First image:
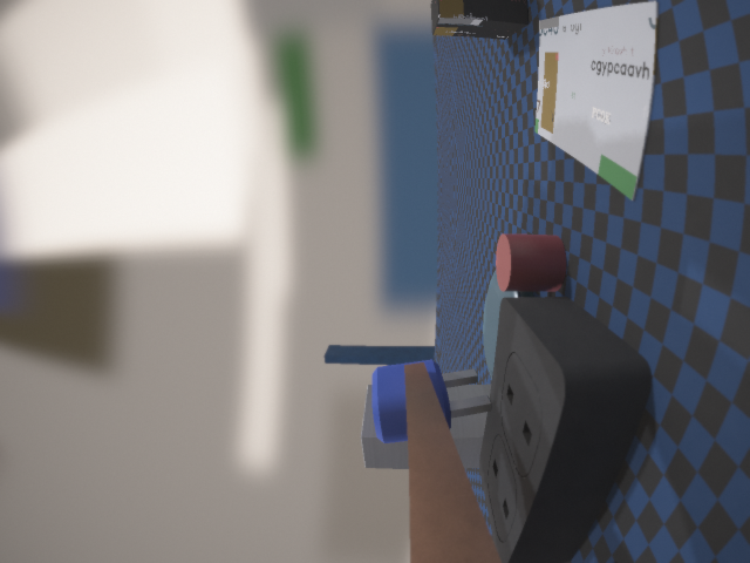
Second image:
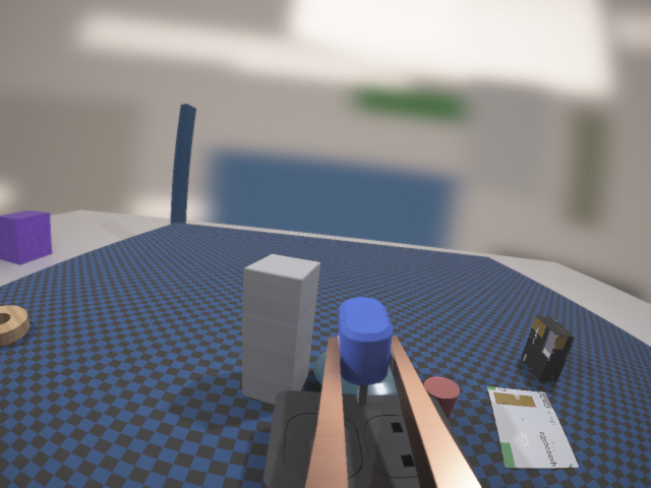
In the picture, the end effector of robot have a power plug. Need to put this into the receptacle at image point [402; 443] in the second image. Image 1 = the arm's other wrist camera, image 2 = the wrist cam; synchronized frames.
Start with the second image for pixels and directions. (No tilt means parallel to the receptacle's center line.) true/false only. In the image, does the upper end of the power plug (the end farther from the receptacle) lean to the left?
true
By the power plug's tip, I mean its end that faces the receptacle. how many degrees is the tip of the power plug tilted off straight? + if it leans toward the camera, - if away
-7°
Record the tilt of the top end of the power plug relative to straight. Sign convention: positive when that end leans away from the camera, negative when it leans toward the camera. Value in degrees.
-7°
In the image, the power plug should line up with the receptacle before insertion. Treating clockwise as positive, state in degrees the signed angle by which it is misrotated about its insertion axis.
+2°
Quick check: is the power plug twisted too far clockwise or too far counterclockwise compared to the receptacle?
clockwise
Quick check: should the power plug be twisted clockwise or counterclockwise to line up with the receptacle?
counterclockwise
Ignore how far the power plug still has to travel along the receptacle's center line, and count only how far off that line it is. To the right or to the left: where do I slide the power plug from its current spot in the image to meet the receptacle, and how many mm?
To the right, 28.2 mm
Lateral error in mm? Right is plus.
-28.2 mm
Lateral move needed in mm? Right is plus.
28.2 mm
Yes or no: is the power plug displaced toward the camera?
No
